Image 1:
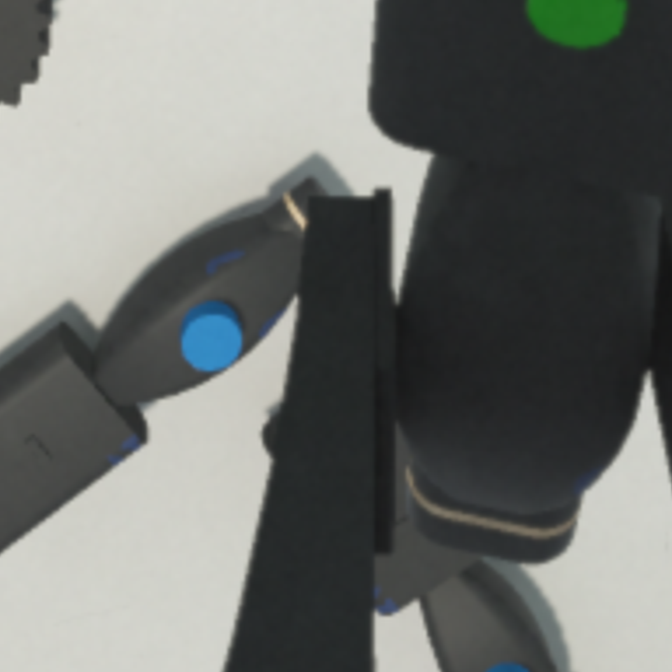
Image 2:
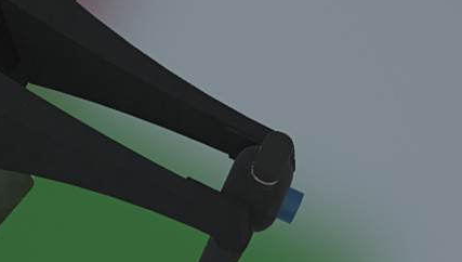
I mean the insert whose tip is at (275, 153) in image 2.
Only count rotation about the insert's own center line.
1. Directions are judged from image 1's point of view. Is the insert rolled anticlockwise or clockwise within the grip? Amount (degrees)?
clockwise, 11 deg
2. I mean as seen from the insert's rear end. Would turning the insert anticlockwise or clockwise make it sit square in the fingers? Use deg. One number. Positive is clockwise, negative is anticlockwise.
-11
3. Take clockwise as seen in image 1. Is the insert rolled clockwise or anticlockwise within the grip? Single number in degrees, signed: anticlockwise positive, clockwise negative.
-11
